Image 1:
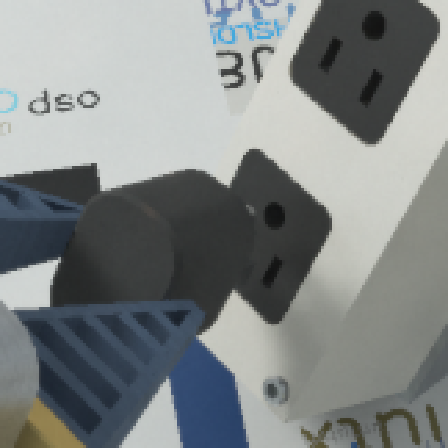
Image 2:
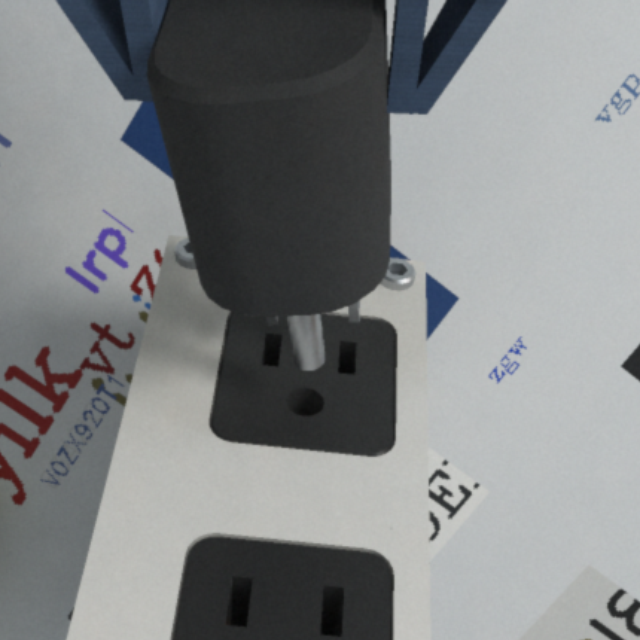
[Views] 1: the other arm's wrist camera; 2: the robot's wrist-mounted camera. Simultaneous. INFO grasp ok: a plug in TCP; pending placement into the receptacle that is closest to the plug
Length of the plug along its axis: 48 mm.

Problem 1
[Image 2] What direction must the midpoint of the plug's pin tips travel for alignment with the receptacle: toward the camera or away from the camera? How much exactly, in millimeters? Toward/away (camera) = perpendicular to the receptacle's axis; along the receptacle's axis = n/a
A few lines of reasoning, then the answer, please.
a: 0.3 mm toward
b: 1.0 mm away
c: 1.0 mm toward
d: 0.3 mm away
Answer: Image 2: leading end at (312, 334), receptacle at (307, 375)
Image 1: leading end at (237, 237), receptacle at (263, 237)
Let g be the gap along the axis, d the offset away from image 2's camera, and s the offset to the right in image 2
s ≈ 0.0 mm
In image 2 it looks 6.2 mm out along the axis: 0.71 g + 0.71 d = 6.2
In image 1 it looks -0.7 mm across the axis (down is positive): 0.73 d - 0.68 s = -0.7
Solving: g = 9.7 mm, d = -1.0 mm
=> b
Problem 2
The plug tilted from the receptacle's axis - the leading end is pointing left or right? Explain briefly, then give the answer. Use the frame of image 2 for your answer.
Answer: Leading end at (312, 334)
30 mm back along its center line: (288, 155)
If it were straight, that would be at (333, 154)
The difference has a component of 44.9 px left
At about 7.96 px/mm, that's 44.9 / 7.96 = 5.6 mm
Its back end leans asin(5.6 / 30) = 11° that way, so its leading end points right
=> Right
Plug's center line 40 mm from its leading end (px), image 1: (133, 273)
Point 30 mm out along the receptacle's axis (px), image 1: (173, 247)
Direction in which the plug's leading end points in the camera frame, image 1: [0.50, -0.26, 0.83]
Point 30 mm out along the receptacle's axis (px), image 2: (326, 217)
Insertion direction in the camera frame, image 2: [-0.06, 0.56, 0.83]
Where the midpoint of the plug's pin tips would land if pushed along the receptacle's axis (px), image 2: (307, 379)
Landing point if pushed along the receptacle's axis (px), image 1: (265, 233)
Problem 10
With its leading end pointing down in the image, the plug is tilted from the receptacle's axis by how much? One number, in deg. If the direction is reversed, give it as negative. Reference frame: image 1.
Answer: -7
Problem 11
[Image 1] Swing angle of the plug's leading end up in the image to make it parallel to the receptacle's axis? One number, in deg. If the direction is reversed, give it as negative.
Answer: -7
